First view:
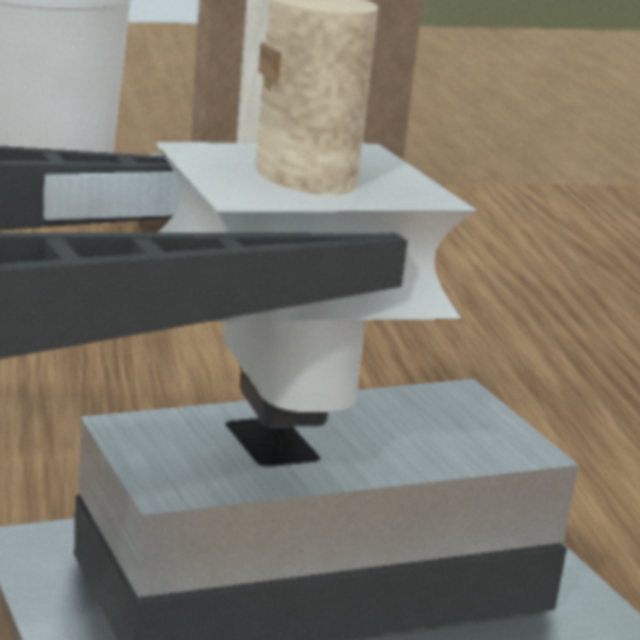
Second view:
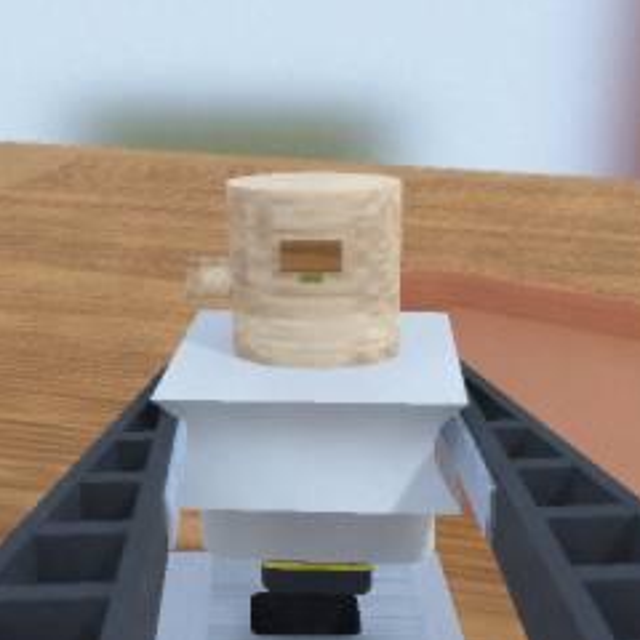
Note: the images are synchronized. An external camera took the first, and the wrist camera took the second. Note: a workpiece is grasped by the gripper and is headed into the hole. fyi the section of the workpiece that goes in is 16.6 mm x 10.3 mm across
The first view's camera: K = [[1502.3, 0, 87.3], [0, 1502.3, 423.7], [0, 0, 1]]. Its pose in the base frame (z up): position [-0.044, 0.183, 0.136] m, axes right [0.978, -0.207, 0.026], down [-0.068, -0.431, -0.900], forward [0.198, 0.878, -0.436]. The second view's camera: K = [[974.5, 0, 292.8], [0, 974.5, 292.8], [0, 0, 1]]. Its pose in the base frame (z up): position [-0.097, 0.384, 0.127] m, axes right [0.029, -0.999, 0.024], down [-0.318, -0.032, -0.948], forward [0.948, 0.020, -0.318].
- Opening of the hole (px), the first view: (271, 440)
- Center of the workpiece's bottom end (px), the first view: (281, 407)
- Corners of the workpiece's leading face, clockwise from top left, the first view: (238, 388), (297, 387), (327, 426), (265, 428)
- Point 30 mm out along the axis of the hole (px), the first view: (287, 260)
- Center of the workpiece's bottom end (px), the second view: (318, 575)
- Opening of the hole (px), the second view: (305, 613)
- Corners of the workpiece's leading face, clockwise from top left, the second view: (270, 556), (369, 558), (369, 595), (263, 592)
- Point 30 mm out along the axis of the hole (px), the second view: (310, 439)
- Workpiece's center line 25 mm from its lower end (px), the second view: (316, 425)
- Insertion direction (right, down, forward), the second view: [-0.02, 0.95, 0.32]
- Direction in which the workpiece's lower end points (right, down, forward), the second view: [0.02, 0.96, 0.29]
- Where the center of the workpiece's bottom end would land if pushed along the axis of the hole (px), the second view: (316, 611)
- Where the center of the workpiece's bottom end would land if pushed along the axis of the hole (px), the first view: (278, 445)
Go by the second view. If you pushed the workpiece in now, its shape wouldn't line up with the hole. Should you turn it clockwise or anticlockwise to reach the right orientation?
Turn it anticlockwise.
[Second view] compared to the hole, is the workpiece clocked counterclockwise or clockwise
clockwise
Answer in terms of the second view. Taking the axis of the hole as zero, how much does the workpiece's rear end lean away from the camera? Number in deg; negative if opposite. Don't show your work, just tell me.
1
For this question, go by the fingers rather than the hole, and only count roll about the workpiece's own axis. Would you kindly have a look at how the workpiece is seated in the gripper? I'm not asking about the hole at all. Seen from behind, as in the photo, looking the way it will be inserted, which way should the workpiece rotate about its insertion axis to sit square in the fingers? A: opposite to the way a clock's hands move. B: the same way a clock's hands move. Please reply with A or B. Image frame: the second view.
A
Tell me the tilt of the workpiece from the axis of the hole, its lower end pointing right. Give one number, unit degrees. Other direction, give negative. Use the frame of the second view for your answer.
2
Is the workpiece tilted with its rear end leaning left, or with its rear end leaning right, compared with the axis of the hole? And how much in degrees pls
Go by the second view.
2° left
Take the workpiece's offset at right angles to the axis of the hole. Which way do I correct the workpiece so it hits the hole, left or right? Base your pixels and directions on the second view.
left
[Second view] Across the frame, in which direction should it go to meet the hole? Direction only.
left
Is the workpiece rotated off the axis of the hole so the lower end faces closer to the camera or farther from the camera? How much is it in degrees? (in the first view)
3° closer
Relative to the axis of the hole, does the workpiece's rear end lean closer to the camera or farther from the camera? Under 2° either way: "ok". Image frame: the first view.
Farther
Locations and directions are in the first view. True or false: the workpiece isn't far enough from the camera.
True
